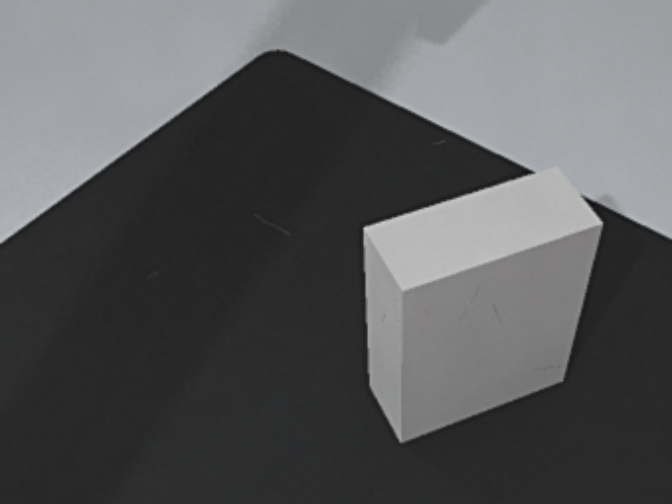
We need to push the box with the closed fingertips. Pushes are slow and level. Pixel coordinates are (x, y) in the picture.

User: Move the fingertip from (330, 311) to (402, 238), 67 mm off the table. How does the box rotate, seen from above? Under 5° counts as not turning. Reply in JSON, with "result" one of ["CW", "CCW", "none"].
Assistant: {"result": "CW"}
